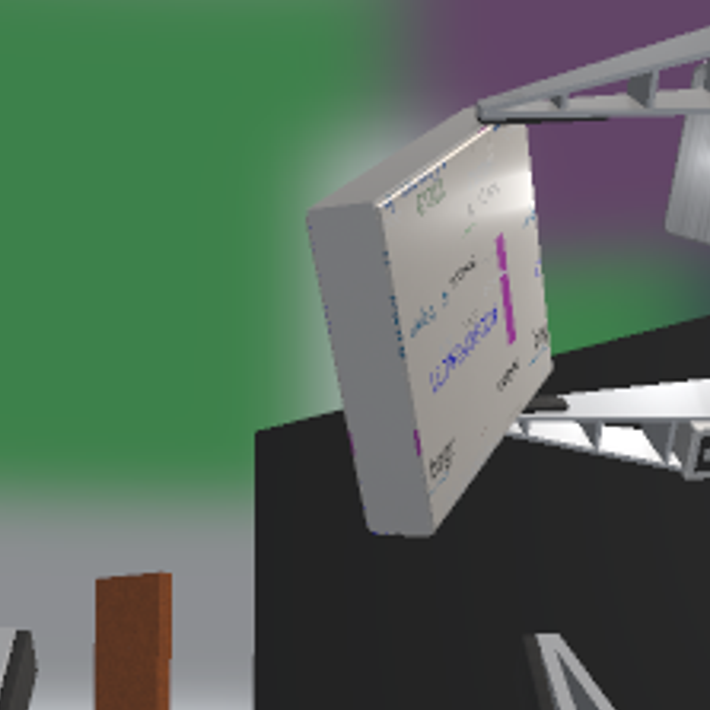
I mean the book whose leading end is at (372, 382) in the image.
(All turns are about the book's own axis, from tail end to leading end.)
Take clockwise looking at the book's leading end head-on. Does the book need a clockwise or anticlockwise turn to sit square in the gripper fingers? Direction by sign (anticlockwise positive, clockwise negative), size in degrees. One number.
-13.0
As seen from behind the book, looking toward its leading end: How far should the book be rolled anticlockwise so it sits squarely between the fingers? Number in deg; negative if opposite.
+13.0
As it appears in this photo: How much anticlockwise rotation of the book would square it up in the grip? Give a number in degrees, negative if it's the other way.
-13.0
